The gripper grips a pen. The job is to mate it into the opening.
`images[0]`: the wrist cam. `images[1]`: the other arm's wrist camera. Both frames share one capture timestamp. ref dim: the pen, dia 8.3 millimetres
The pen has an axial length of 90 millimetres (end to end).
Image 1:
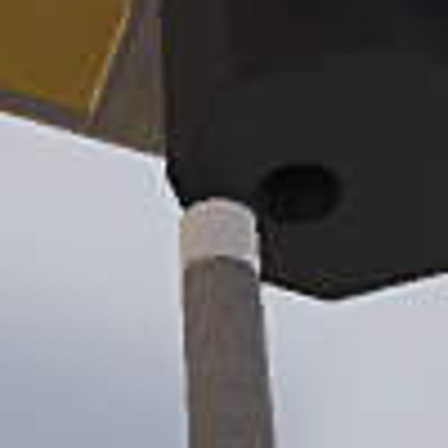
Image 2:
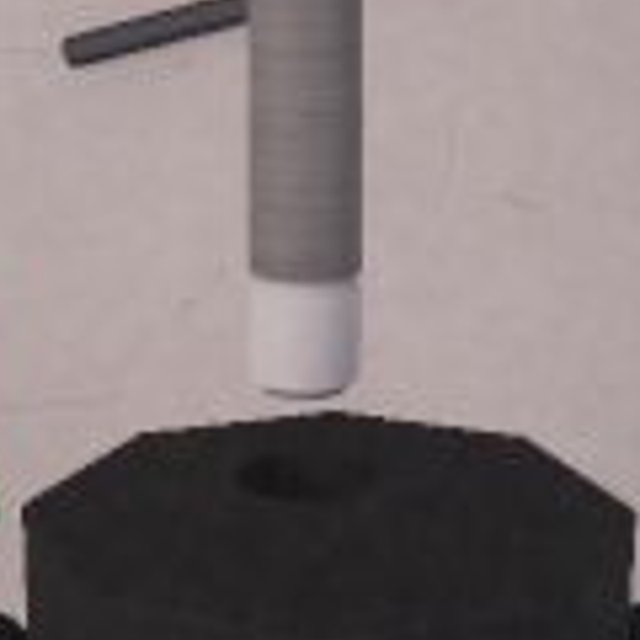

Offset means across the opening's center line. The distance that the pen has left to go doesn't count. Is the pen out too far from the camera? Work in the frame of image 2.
Yes

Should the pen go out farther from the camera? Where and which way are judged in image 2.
No
